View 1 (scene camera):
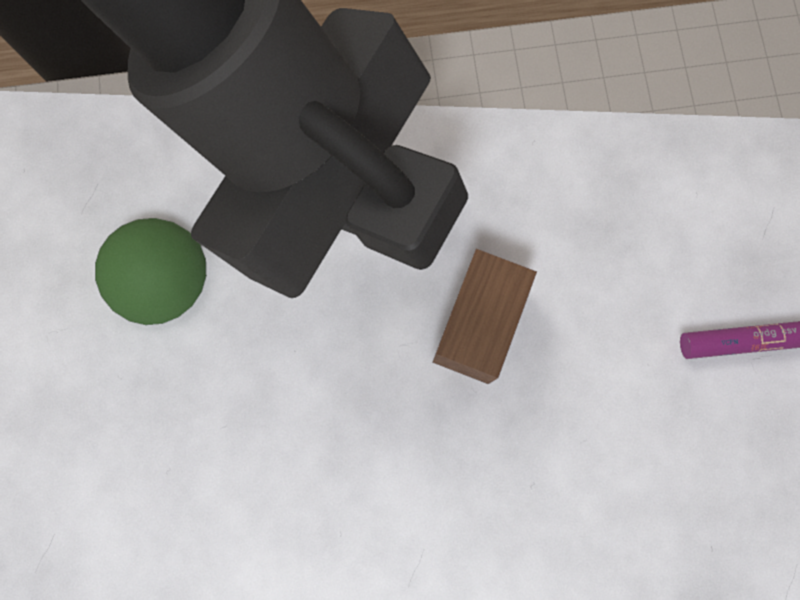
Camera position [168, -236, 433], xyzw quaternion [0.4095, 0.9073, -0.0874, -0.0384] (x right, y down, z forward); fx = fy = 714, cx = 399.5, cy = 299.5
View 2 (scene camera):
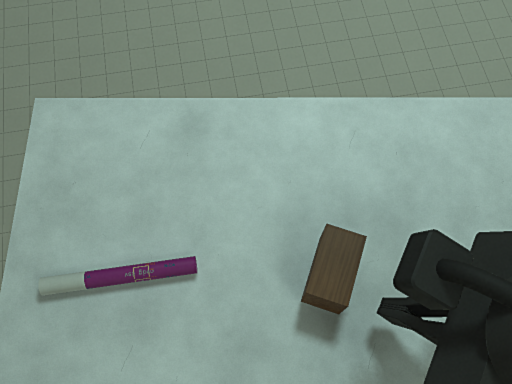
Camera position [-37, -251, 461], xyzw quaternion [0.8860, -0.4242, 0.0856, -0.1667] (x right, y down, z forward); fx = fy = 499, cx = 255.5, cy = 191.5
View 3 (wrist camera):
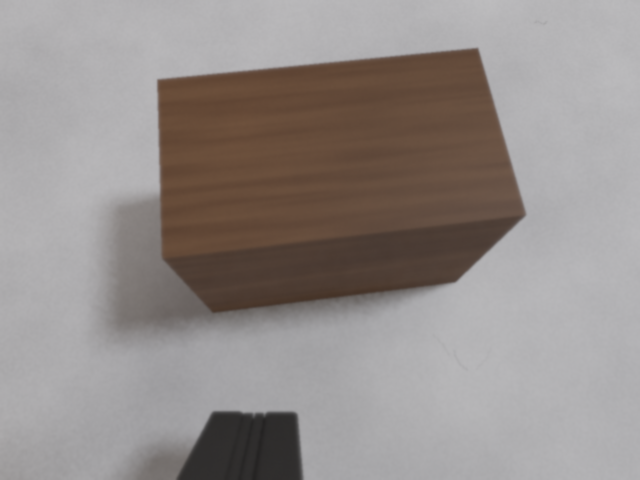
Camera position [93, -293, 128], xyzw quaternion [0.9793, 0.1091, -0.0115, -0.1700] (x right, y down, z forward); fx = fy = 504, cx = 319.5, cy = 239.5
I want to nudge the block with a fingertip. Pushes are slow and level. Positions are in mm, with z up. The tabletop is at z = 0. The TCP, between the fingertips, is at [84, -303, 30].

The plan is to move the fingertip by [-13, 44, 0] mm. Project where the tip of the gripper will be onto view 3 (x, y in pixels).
[247, 223]

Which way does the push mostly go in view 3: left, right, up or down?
up

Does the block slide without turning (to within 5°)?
No.
